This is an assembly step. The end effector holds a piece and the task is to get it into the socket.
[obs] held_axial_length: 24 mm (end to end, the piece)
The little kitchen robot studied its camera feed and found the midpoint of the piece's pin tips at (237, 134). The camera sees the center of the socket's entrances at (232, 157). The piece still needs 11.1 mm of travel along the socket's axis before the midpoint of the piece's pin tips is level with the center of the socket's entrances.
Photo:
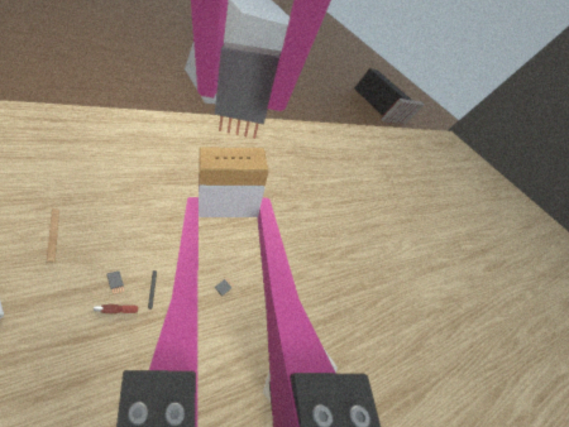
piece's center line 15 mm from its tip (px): (245, 85)
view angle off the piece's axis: 54°
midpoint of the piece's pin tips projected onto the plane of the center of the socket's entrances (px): (233, 163)

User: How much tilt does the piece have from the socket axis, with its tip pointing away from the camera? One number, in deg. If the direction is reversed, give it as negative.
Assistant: 2

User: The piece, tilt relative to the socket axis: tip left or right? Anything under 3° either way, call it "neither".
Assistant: neither

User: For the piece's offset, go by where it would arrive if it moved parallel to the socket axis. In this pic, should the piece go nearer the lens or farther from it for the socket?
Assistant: Farther

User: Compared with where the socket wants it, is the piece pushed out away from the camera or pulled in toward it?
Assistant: Pulled in

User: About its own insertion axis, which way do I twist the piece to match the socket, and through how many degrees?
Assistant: Counterclockwise, through 16 degrees.
